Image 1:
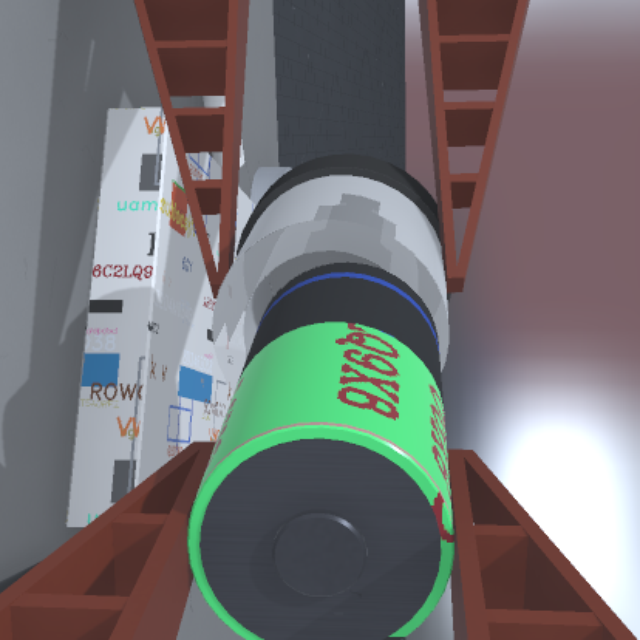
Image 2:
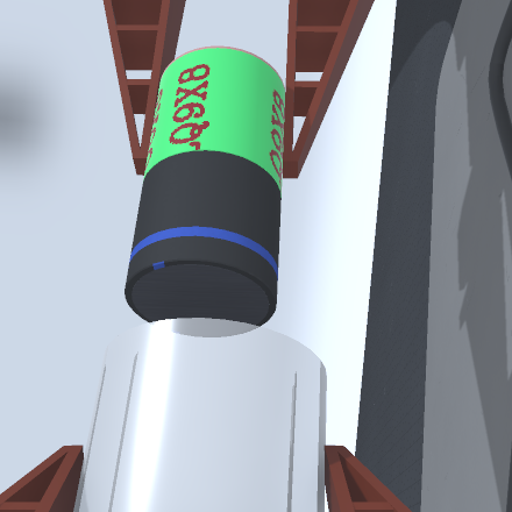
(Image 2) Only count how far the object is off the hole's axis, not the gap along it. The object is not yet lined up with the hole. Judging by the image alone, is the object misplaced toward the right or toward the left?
Toward the left
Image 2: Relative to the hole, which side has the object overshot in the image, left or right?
Left
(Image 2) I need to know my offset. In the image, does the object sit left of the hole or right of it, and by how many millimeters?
Left of it, 4 mm
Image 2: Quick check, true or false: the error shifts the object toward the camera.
True
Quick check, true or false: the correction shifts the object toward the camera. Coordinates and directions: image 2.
False
